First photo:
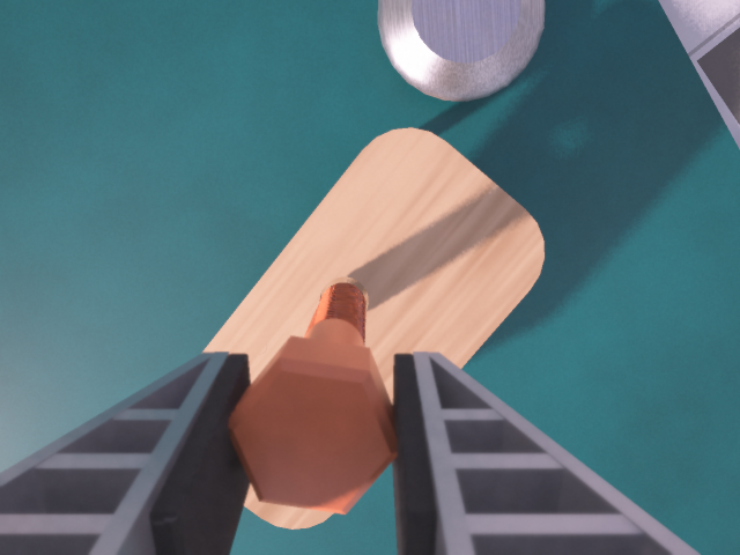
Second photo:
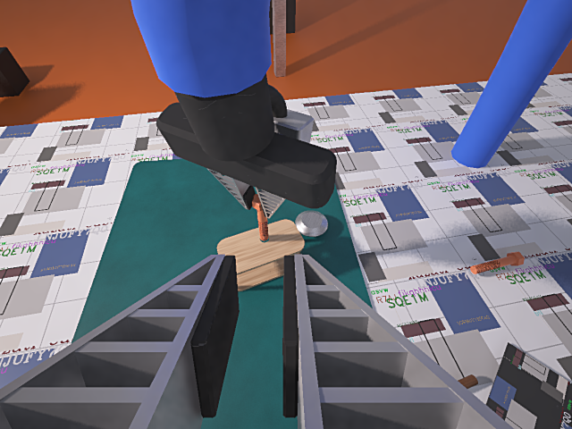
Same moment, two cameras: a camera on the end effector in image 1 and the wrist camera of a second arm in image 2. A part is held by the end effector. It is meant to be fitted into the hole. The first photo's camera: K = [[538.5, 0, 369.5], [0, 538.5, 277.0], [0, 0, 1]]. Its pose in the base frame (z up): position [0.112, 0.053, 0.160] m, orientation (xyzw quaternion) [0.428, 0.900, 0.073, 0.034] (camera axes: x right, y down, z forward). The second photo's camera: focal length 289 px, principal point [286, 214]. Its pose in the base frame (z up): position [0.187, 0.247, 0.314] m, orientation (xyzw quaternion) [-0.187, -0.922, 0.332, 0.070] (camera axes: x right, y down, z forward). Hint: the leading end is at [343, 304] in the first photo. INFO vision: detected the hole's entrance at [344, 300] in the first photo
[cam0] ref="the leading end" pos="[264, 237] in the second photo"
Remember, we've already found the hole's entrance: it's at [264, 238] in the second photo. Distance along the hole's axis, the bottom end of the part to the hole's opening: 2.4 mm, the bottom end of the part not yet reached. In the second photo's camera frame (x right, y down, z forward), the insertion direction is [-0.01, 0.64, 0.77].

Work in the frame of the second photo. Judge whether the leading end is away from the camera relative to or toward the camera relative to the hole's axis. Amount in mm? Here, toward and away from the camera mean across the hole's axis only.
0.1 mm toward
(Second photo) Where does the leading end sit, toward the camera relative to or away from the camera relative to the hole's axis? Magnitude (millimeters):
0.1 mm toward
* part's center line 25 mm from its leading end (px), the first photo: [336, 334]
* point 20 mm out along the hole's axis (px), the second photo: [263, 228]
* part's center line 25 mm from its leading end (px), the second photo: [263, 223]
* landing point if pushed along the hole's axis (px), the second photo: [264, 238]
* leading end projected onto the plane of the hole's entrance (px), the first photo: [343, 301]
